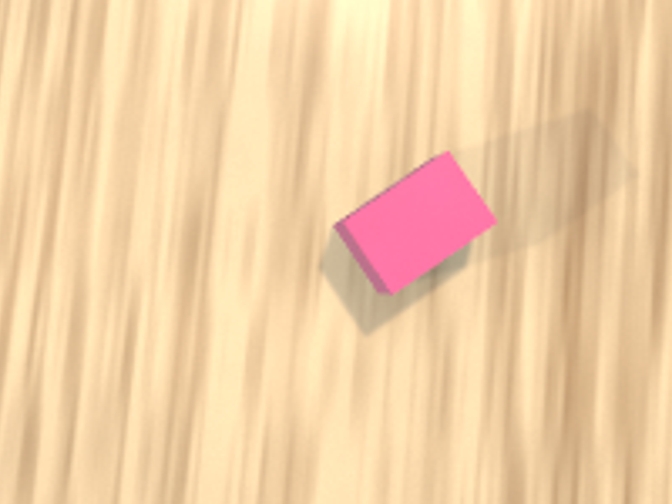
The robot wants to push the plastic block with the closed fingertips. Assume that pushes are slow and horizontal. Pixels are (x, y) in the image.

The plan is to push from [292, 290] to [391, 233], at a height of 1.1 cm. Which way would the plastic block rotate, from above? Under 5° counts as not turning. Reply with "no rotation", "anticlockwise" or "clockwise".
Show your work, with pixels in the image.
In the image, it goes mostly right.
The center of mass is at [412, 223].
The push's line passes through the center of mass.
Pushing right, through the center of mass, slides it with almost no turn.
Answer: no rotation
